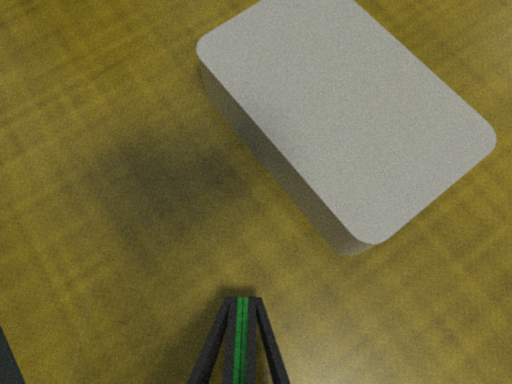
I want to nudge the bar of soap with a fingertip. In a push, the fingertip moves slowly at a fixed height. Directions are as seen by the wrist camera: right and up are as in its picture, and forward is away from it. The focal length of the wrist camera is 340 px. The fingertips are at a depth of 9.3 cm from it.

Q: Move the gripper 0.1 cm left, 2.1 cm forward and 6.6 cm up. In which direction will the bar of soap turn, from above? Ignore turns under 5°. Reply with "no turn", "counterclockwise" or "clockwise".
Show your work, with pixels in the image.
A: The push goes from (243, 303) to (242, 87).
In the image, it goes mostly up.
The center of mass is at (330, 111). Projected to the push's height, it's at (328, 118).
The push's line passes left of the center of mass.
Pushing up, left of the center of mass, turns it clockwise.
Answer: clockwise
